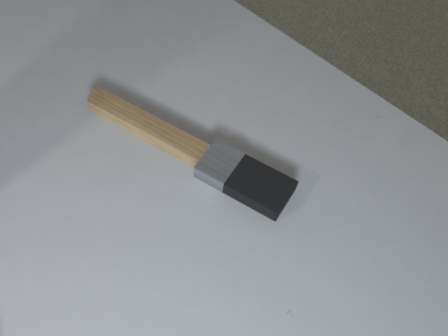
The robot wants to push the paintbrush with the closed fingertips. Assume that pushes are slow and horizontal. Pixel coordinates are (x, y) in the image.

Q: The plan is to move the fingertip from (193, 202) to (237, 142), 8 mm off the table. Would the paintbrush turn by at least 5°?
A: Yes
